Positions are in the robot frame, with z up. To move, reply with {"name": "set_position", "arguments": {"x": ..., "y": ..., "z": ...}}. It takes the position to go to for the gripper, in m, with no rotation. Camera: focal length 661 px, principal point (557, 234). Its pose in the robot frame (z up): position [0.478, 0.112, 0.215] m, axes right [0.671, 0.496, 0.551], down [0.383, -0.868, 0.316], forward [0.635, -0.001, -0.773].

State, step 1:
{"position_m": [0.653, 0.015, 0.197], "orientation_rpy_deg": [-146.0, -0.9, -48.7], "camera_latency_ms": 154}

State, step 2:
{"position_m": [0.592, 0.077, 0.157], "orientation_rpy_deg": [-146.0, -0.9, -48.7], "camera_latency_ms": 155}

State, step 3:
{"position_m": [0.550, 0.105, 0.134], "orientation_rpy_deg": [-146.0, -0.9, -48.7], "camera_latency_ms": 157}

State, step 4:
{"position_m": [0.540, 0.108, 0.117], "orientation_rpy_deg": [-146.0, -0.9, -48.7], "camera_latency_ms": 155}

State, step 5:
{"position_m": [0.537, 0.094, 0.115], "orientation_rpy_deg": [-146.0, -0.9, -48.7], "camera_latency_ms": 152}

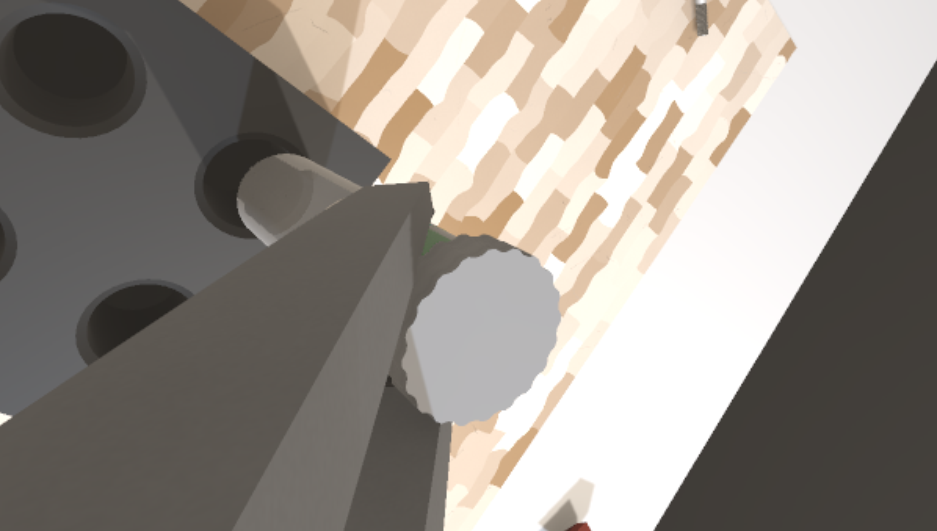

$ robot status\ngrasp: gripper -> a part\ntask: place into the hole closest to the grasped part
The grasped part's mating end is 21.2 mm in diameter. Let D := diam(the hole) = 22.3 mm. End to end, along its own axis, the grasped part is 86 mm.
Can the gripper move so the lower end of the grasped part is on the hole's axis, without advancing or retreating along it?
{"name": "set_position", "arguments": {"x": 0.533, "y": 0.093, "z": 0.115}}
